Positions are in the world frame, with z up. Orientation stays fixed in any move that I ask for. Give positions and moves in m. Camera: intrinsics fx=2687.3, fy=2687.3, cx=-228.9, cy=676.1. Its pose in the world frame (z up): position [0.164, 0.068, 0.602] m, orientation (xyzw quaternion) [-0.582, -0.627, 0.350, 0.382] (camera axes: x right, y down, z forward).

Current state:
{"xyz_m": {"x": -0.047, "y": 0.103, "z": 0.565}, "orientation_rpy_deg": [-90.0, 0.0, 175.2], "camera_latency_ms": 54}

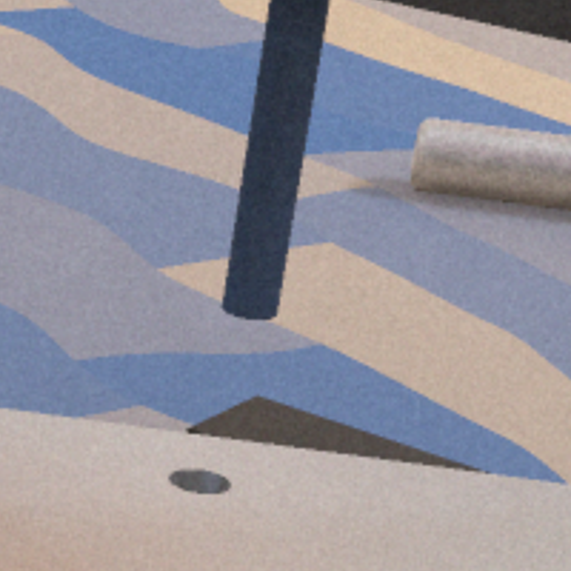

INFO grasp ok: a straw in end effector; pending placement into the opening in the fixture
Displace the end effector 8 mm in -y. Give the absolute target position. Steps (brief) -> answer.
Now at {"x": -0.047, "y": 0.103, "z": 0.565}
Move by {"x": 0.000, "y": -0.008, "z": 0.000}
x: -0.047 + 0.000 = -0.047
y: 0.103 - 0.008 = 0.095
z: 0.565 + 0.000 = 0.565
Final answer: {"x": -0.047, "y": 0.095, "z": 0.565}
